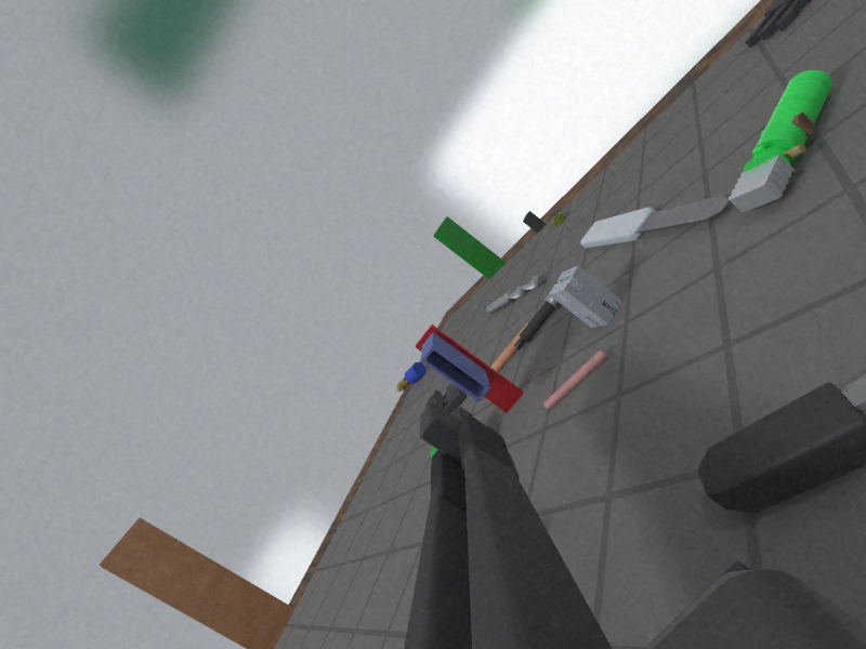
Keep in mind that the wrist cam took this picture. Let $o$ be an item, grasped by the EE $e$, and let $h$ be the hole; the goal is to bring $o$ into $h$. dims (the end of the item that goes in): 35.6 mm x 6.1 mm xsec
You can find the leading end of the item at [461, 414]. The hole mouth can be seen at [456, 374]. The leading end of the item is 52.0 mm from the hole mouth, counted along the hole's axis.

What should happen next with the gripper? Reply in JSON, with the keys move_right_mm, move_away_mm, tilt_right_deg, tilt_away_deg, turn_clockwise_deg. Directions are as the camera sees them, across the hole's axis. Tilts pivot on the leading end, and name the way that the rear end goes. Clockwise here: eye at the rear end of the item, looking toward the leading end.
{"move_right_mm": 0.3, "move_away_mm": 0.4, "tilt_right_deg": -1, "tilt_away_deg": 2, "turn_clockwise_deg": 1}
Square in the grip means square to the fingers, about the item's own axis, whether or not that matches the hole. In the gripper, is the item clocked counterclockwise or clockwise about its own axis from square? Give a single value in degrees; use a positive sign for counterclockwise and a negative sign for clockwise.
0.0
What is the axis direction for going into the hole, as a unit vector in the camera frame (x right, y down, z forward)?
[0.00, -0.23, 0.97]
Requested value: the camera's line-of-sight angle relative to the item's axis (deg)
23.7
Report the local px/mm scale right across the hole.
1.8
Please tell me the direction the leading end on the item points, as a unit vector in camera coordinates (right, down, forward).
[-0.02, -0.20, 0.98]
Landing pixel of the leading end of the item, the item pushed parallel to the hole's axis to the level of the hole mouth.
[455, 373]
